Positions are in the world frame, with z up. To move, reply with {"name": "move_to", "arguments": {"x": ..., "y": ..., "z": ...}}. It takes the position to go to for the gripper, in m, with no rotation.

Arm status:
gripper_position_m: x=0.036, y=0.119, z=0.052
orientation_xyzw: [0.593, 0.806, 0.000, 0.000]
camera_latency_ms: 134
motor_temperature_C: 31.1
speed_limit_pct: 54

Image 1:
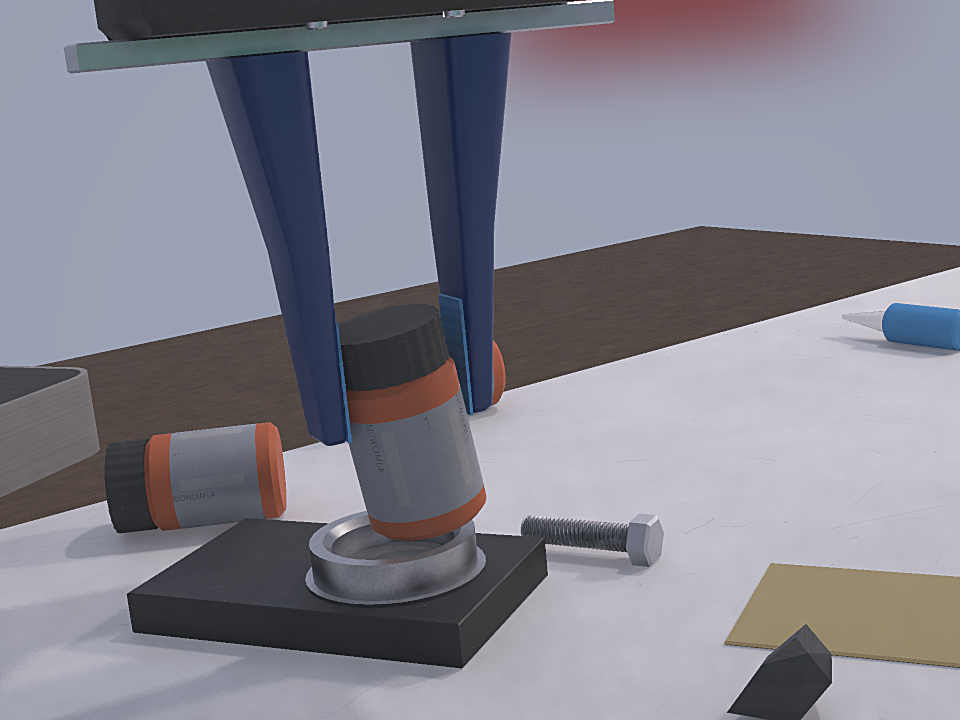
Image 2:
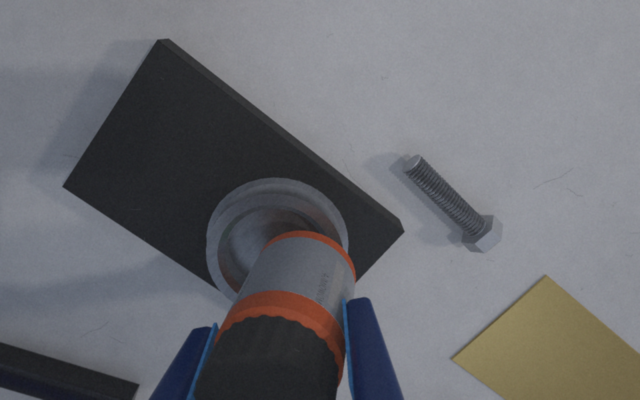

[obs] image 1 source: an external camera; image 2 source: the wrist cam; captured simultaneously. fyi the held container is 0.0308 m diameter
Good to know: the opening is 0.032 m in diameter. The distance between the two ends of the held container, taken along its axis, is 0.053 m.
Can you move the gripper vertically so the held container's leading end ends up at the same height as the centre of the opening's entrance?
{"name": "move_to", "arguments": {"x": 0.036, "y": 0.119, "z": 0.048}}
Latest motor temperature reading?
31.1 C
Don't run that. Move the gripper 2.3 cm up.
{"name": "move_to", "arguments": {"x": 0.036, "y": 0.119, "z": 0.075}}
